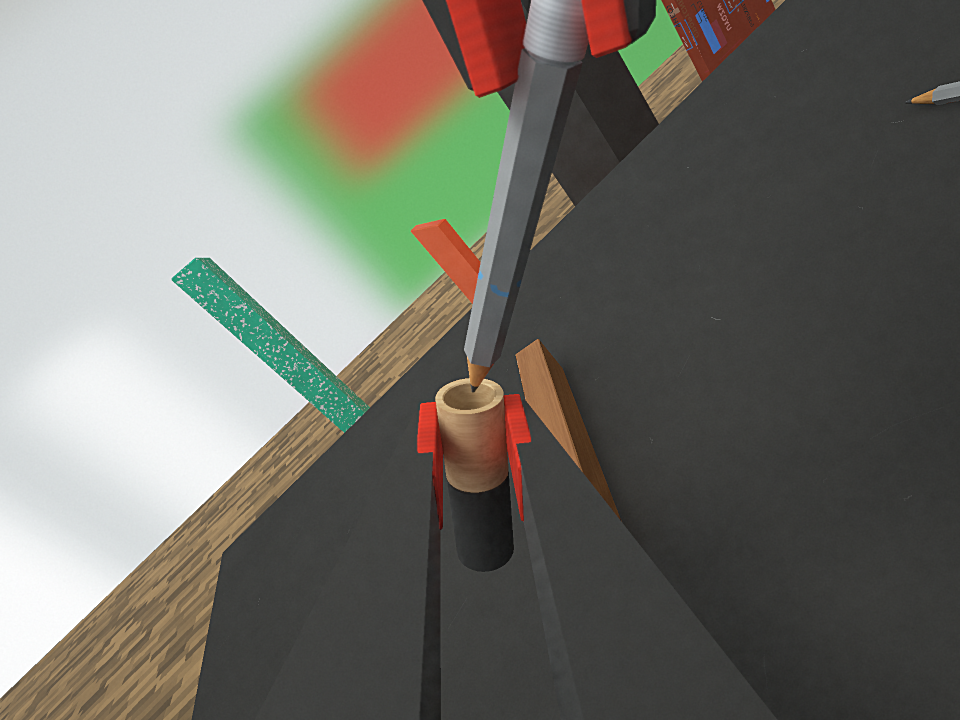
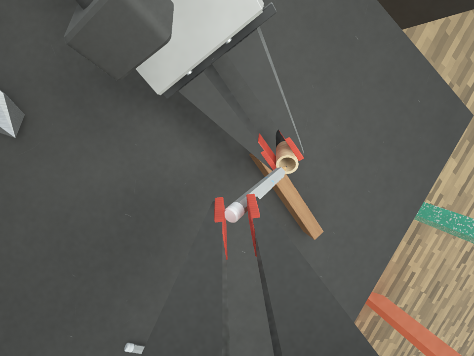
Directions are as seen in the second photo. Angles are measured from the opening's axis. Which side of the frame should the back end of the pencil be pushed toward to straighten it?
Right

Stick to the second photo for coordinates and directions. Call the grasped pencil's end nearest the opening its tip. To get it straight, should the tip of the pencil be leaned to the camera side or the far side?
Lean it 16° to the camera side.

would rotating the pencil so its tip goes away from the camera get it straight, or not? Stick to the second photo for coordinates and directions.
no

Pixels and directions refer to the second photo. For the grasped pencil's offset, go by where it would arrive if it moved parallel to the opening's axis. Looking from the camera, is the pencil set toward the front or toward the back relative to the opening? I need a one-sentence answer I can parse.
It is set toward the back.

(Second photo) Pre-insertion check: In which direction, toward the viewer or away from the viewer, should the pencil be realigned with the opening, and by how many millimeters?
Toward the viewer, 2 mm
